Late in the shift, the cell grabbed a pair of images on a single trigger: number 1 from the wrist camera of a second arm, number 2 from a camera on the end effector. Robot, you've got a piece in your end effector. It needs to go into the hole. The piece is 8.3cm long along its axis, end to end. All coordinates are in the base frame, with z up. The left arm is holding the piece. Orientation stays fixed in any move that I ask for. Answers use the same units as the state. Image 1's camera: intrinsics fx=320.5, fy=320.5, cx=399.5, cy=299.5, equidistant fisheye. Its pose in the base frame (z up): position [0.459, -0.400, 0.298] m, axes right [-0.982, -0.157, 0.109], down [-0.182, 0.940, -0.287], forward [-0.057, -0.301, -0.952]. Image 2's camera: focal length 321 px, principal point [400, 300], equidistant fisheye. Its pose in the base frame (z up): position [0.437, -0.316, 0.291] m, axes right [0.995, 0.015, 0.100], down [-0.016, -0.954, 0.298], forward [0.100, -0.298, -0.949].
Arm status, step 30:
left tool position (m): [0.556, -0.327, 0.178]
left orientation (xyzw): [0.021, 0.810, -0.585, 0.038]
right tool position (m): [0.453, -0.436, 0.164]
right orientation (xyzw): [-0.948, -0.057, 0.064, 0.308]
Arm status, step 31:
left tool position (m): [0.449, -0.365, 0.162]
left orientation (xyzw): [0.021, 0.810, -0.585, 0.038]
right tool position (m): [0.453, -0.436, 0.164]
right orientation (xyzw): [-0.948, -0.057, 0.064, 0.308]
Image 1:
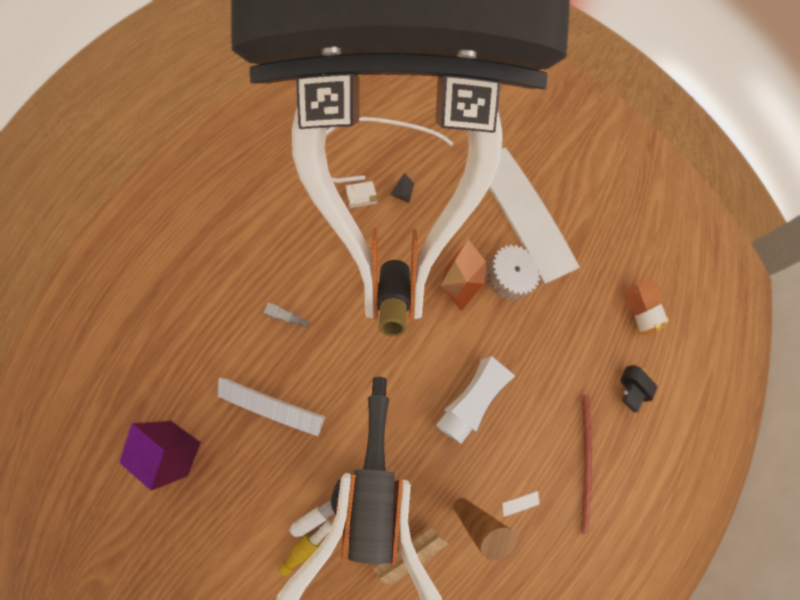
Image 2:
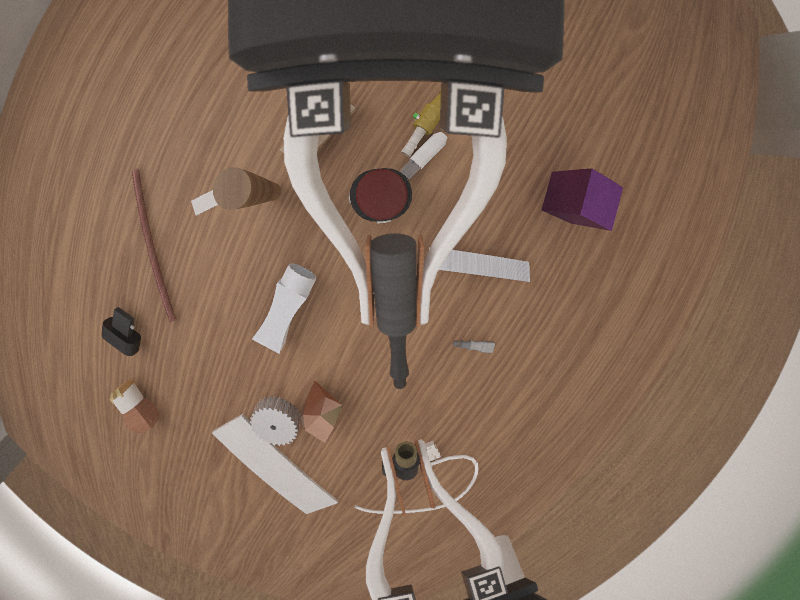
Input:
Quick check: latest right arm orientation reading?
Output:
[-0.948, -0.057, 0.064, 0.308]
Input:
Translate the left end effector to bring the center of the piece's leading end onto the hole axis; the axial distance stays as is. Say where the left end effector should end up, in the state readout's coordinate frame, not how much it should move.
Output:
[0.449, -0.382, 0.196]
